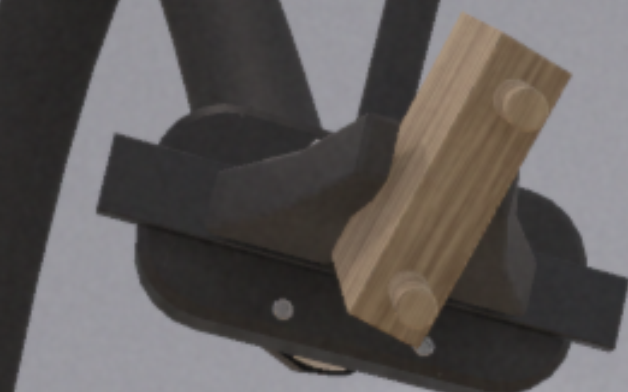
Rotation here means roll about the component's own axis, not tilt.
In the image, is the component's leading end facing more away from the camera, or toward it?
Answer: toward
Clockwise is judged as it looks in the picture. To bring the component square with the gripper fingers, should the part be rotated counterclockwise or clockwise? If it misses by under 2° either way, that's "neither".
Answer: counterclockwise
